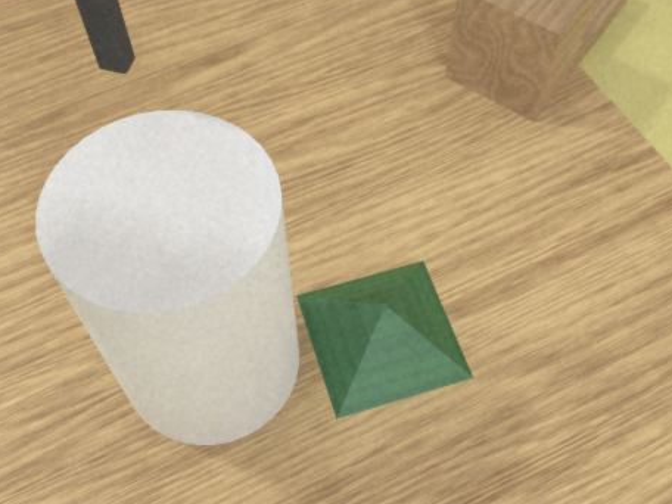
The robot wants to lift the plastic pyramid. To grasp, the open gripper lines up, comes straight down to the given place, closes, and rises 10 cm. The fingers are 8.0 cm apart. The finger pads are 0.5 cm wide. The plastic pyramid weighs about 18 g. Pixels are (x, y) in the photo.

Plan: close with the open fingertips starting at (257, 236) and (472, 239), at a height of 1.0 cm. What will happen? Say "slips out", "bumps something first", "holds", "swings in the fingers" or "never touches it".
never touches it
